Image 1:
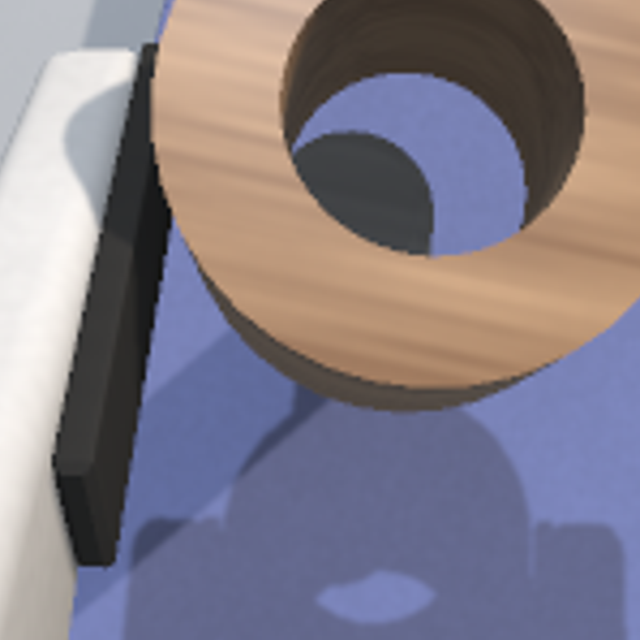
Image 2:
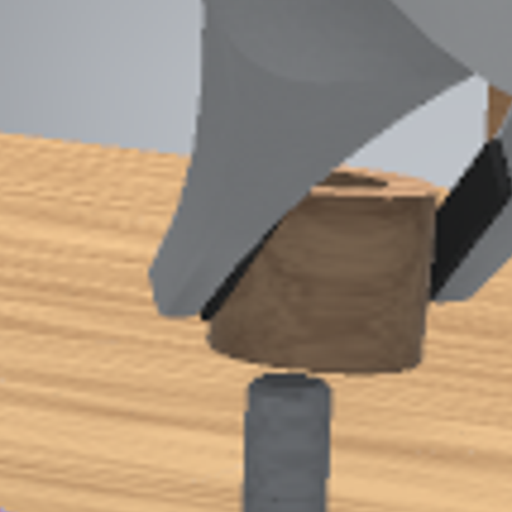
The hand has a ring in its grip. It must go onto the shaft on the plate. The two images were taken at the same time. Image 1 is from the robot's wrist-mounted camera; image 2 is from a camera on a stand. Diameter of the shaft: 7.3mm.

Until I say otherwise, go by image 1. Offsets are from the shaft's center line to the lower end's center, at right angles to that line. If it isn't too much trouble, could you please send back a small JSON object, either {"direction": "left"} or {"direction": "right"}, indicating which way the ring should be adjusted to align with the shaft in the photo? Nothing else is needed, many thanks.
{"direction": "left"}
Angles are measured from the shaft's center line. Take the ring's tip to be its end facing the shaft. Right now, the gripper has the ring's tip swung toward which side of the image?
Left
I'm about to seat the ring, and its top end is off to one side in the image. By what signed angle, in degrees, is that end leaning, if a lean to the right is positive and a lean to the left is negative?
4°
